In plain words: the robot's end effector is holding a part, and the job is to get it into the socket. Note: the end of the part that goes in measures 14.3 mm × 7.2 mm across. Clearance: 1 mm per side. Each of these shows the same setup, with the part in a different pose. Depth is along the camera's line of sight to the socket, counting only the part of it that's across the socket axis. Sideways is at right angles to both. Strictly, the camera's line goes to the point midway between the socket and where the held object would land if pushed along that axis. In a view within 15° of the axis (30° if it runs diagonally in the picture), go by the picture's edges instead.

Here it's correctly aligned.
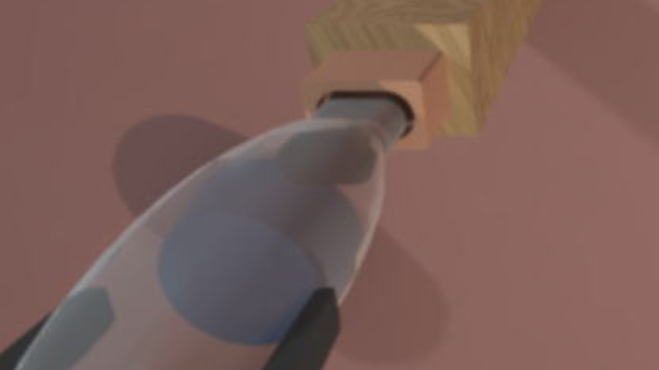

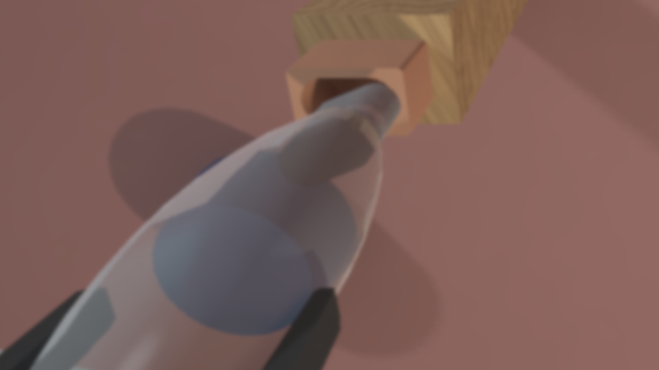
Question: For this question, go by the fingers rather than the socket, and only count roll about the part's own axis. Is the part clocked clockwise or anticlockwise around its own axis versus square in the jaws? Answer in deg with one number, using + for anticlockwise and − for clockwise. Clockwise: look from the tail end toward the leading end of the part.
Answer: +23
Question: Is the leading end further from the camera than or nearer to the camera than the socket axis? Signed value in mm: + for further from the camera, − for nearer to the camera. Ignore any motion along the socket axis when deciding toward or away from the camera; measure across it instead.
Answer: -3.6

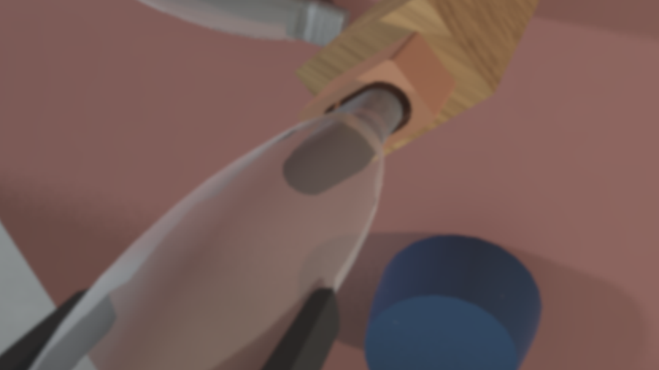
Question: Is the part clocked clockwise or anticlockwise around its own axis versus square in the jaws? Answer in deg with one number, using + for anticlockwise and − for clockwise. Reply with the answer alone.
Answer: +30

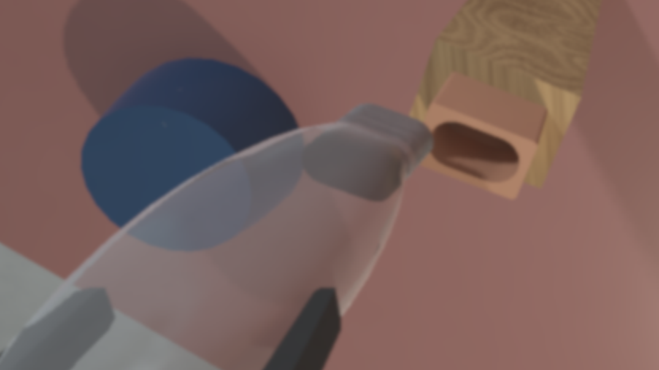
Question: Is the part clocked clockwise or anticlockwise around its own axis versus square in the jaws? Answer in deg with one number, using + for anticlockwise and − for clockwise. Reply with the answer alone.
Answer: -20

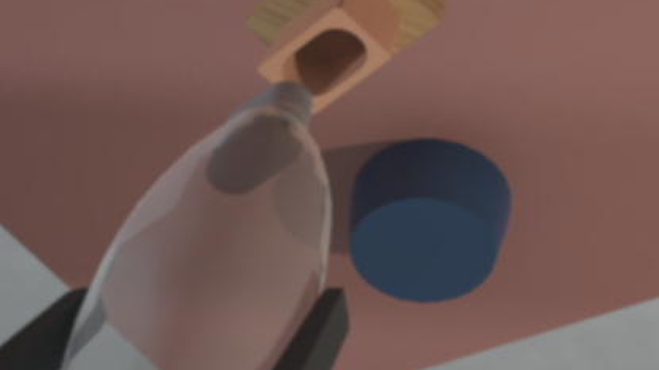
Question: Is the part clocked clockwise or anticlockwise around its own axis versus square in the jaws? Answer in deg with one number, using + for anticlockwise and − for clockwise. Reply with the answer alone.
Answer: +31
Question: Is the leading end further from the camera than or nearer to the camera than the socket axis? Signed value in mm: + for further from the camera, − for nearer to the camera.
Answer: +4.4
